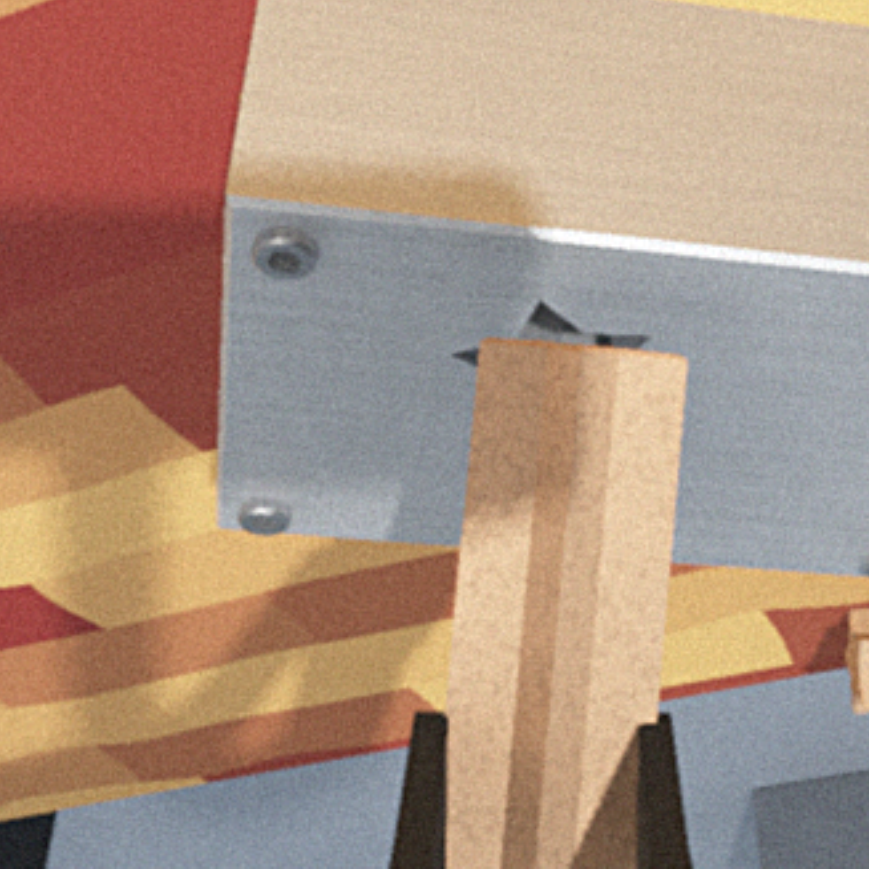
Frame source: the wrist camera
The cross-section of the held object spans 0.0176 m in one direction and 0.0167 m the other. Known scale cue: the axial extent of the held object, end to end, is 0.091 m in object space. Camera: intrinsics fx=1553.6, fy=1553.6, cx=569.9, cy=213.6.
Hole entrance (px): [555, 364]
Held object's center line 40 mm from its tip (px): [542, 819]
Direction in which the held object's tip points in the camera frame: [0.09, -0.99, 0.07]
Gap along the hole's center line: 10 mm
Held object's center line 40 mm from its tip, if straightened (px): [598, 814]

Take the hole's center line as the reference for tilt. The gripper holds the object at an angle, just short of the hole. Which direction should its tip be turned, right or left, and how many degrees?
Left, 6 degrees

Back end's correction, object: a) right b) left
a

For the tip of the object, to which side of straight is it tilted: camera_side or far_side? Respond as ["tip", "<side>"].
["tip", "camera_side"]

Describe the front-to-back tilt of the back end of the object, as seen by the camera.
Leaning away from the camera

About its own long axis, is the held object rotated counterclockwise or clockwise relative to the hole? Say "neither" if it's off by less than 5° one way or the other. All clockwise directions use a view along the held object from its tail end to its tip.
Clockwise

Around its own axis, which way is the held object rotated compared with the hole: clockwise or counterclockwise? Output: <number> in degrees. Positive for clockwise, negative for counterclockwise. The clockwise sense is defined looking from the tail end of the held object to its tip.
7

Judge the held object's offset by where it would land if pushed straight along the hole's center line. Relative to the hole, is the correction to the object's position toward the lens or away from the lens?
Away from the lens

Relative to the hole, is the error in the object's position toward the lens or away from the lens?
Toward the lens
